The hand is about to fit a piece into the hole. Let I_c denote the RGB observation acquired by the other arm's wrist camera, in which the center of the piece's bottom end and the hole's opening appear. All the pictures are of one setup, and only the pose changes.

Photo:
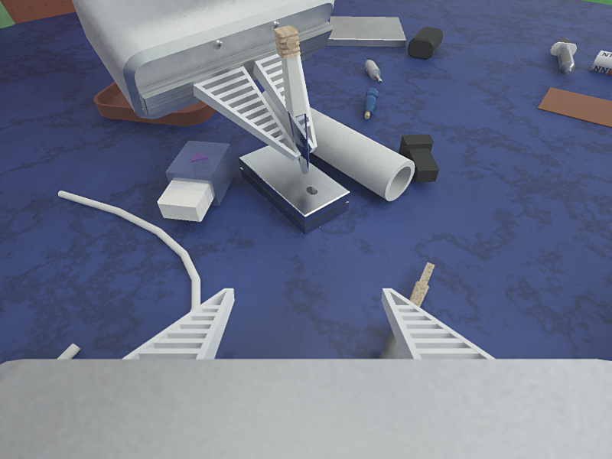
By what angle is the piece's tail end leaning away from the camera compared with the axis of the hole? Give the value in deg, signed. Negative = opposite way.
1.1

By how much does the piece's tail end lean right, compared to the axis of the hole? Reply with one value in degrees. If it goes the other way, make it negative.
-5.7

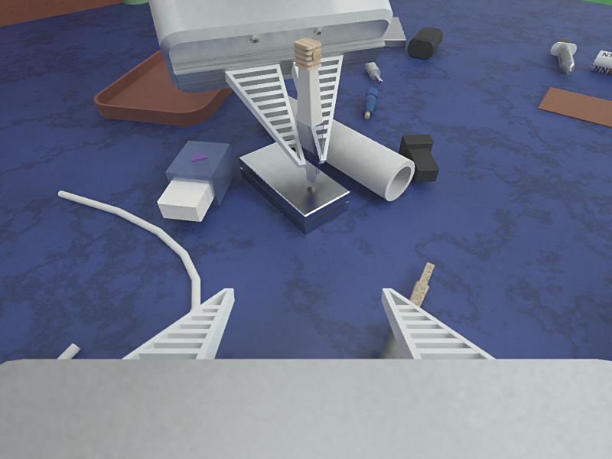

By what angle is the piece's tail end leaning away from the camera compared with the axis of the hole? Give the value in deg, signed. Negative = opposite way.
0.3

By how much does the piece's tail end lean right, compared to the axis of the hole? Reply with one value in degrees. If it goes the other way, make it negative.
-1.3
